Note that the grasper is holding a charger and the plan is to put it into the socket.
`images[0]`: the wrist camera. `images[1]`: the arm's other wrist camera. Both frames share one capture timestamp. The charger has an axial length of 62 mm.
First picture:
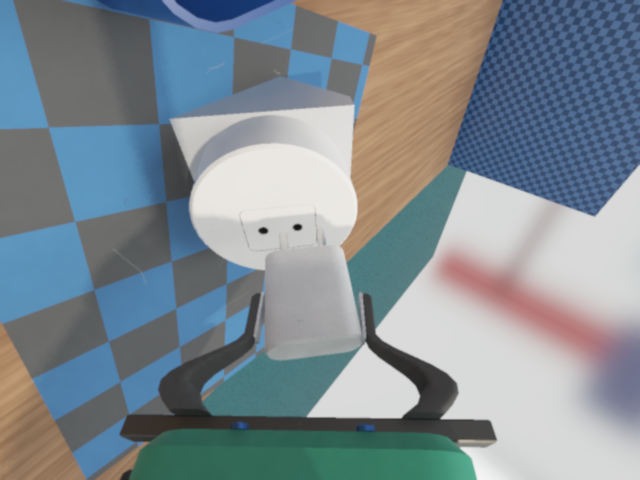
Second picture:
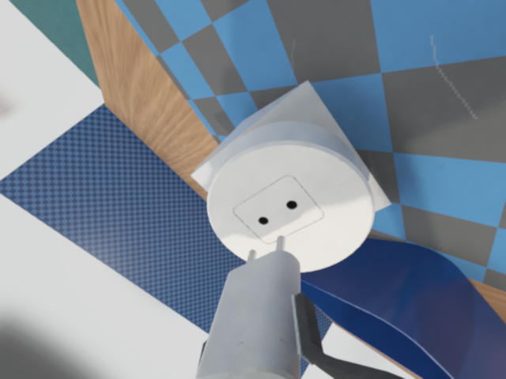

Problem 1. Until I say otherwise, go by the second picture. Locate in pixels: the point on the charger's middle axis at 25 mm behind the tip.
x=259, y=285
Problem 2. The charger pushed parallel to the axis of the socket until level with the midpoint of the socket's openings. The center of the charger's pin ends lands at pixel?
x=268, y=230
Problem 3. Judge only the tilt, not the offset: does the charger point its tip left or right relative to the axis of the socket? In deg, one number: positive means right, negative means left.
1.4
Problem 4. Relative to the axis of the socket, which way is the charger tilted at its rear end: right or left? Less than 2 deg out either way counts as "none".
none
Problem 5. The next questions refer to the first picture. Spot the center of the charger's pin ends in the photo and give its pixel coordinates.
x=301, y=231
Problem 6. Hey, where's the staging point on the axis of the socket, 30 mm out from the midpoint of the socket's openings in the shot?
x=282, y=271
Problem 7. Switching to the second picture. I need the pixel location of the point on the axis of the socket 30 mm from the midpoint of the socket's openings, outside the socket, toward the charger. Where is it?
x=272, y=256
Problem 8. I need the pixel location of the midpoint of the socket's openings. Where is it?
x=277, y=213
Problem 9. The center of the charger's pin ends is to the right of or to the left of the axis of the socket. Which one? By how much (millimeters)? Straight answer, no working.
Left, 3.4 mm
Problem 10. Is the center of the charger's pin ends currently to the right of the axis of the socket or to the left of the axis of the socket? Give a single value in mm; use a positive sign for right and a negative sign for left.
-3.4
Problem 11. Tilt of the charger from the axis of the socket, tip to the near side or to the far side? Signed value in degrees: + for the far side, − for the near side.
1.7
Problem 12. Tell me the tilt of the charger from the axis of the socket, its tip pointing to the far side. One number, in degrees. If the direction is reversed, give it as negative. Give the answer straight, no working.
1.7
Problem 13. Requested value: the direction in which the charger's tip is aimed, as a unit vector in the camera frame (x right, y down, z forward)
[0.17, -0.51, 0.84]
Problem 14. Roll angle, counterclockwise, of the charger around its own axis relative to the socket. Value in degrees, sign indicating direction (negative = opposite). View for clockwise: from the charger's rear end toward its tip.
0.0
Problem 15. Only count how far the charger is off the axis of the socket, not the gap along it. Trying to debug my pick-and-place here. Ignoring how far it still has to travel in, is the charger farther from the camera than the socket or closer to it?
Farther
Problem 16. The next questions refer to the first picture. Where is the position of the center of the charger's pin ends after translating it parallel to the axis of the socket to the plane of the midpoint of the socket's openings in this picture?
x=300, y=217
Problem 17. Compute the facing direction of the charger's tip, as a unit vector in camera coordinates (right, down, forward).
[-0.12, -0.74, 0.66]
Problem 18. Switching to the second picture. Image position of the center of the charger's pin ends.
x=266, y=245
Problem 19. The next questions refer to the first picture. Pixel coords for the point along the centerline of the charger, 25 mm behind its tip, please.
x=306, y=271
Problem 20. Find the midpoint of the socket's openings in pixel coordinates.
x=280, y=229
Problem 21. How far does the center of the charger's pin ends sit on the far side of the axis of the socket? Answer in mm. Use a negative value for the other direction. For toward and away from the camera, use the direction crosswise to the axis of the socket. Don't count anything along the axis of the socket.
-7.6
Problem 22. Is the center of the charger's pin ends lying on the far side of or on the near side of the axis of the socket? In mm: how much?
Near side, 7.6 mm
